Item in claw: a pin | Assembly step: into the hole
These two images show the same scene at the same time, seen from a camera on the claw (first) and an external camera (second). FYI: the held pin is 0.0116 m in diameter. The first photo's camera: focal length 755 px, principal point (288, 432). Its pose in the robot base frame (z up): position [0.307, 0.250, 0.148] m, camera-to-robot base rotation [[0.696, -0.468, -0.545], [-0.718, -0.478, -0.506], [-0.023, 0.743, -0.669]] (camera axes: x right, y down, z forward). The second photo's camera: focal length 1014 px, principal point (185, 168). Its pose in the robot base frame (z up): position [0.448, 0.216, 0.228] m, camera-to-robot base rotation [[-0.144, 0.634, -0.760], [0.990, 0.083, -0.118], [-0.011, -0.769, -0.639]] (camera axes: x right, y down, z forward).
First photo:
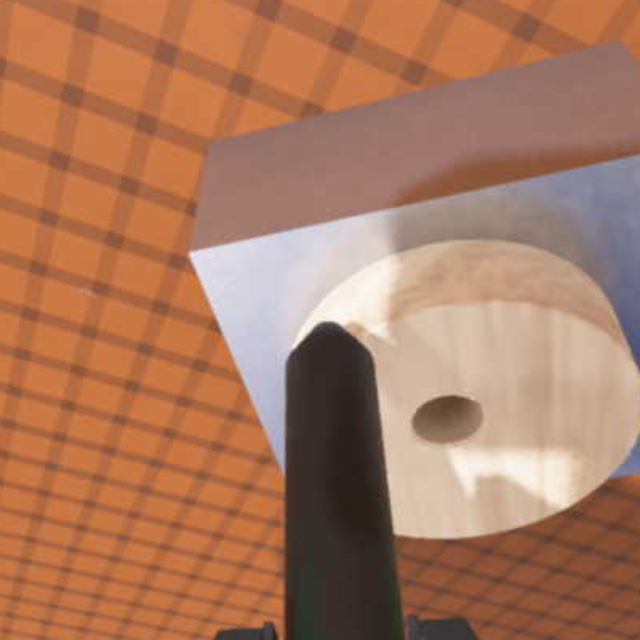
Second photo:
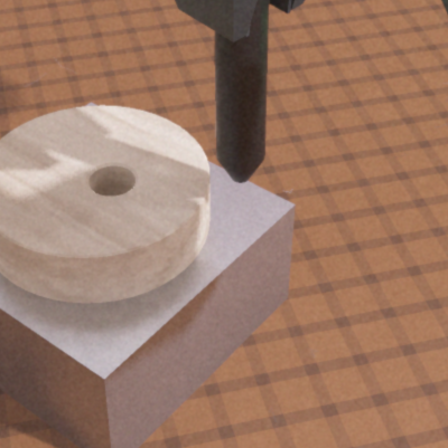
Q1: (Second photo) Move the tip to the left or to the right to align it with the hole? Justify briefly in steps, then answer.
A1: Tip at (240, 176), hole at (112, 179)
Gap along the axis ≈ 7.2 mm
Pushed straight in, it lands at (239, 199)
Its miss has a component of 127.3 px to the right
Scale that way ≈ 4.01 px/mm
Offset = 127.3 / 4.01 = 31.7 mm
Answer: Left
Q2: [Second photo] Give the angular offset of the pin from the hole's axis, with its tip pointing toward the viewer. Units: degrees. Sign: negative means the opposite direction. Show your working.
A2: If it were straight, the pin would be seen about 50° from end-on
It's seen about 49° from end-on
Its rear end leans 50 - 49 = 1° toward the viewer, so its tip points away from the viewer
Answer: -1
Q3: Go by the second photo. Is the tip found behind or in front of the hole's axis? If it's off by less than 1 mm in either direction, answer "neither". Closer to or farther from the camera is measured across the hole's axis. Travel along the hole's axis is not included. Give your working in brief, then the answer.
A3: The second photo: tip at (240, 176), hole at (112, 179)
The first photo: tip at (327, 333), hole at (448, 423)
Let g be the gap along the axis, d the offset away from the second photo's camera, and s the offset to the right in the second photo
s ≈ 31.7 mm
In the second photo it looks -1.8 mm out along the axis: 0.76 g + 0.64 d - 0.05 s = -1.8
In the first photo it looks -13.9 mm across the axis (right is positive): -0.76 d - 0.65 s = -13.9
Solving: g = 7.1 mm, d = -8.8 mm
Answer: In front
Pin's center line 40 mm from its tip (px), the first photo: (342, 595)
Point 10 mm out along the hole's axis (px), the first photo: (455, 469)
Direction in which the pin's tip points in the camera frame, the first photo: [0.00, -0.74, 0.67]
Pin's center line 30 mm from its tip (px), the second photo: (241, 75)
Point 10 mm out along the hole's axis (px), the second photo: (109, 148)
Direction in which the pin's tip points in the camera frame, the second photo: [0.03, 0.76, 0.65]
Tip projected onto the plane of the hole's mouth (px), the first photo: (327, 300)
